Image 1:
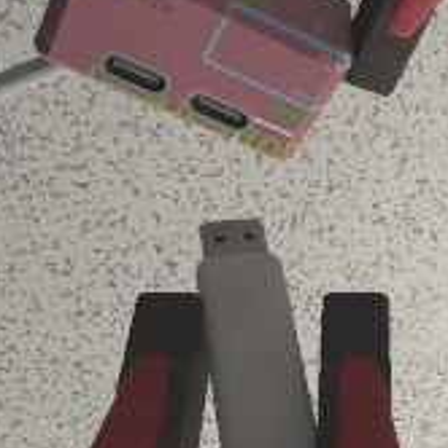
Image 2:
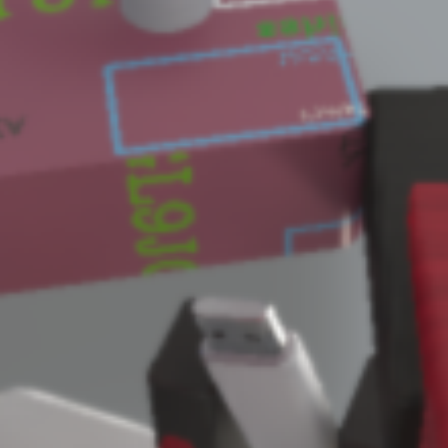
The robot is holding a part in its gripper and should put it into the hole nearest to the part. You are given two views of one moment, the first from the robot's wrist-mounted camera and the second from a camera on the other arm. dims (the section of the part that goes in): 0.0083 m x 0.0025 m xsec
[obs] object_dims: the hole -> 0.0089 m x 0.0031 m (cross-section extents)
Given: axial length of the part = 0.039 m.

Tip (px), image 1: (230, 225)
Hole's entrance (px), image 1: (219, 112)
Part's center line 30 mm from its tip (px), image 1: (266, 425)
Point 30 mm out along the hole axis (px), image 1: (195, 254)
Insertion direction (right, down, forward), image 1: [0.02, -0.73, 0.69]
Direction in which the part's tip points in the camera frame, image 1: [-0.19, -0.79, 0.58]
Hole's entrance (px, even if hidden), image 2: (178, 136)
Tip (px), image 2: (229, 308)
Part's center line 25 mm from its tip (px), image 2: (290, 430)
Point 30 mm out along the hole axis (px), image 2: (195, 336)
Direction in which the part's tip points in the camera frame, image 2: [-0.27, -0.64, -0.72]
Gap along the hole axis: 24.0 mm
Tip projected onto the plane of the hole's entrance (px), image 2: (220, 143)
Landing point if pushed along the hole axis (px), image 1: (246, 115)
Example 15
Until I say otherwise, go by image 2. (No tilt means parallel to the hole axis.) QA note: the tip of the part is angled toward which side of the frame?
Left
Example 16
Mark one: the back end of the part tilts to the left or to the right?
right
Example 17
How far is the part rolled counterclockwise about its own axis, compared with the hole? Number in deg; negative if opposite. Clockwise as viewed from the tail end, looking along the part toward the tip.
+24
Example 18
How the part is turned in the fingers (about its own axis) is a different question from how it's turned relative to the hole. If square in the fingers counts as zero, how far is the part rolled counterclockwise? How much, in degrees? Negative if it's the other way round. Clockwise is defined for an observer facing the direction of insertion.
-7
